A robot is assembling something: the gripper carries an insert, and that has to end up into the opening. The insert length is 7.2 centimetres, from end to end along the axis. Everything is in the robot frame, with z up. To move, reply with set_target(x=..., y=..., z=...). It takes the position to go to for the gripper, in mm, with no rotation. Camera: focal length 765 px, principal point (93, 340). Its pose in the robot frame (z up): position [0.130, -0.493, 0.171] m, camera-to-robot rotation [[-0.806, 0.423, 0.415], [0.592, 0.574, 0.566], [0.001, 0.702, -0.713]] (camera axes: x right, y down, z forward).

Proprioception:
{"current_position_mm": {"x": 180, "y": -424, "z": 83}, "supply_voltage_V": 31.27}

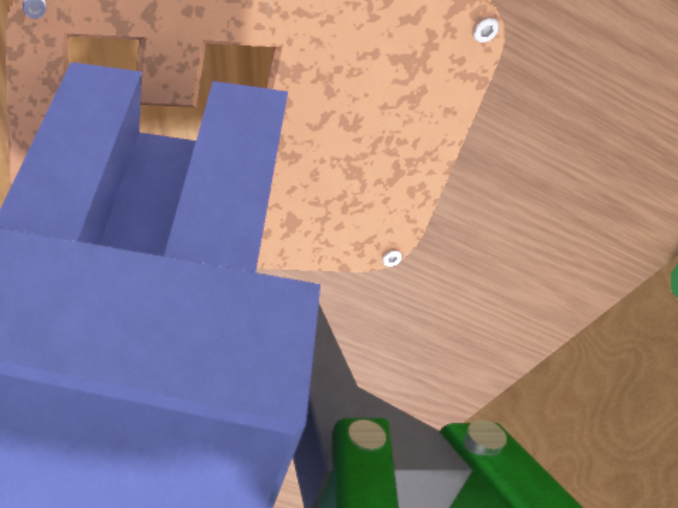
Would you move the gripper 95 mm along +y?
set_target(x=180, y=-329, z=83)
